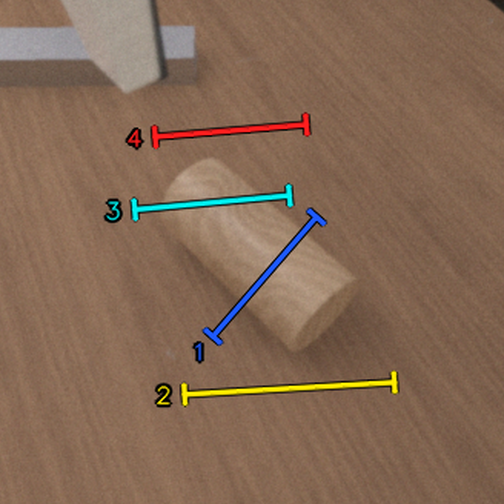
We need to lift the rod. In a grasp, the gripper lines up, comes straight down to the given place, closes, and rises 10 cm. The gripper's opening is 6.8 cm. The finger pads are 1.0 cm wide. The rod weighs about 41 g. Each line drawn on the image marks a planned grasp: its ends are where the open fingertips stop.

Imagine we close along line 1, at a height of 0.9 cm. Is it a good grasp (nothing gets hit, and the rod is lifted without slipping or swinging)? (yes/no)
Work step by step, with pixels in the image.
Open fingertips: (212, 336) and (316, 217)
Way in: clear.
The fingers overlap it by 2.5 cm from their tips.
Width at the pads: 3.6 cm
Once gripped, the pads press on it about 10° from head-on.
Weight: about 41 g
Center of mass: (256, 251), 0.7 cm horizontally from the middle of where it's gripped
The pads can hold that.
Answer: yes
